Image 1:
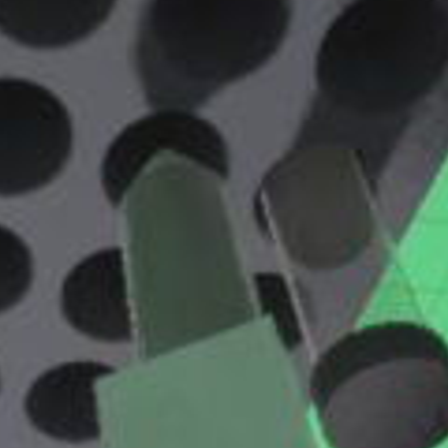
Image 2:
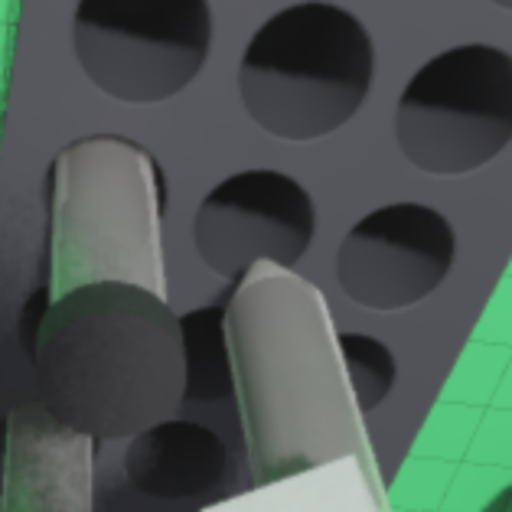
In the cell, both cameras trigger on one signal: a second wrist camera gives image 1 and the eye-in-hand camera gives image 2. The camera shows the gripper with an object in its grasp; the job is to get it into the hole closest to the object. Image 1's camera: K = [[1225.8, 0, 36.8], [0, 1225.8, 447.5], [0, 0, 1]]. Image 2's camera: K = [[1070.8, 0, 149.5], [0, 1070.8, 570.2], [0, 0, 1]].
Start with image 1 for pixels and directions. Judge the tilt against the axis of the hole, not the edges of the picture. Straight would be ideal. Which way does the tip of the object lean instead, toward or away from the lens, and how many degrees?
Away from the lens, 3°
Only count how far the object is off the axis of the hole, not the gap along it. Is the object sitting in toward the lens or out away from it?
in
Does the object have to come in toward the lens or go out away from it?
out
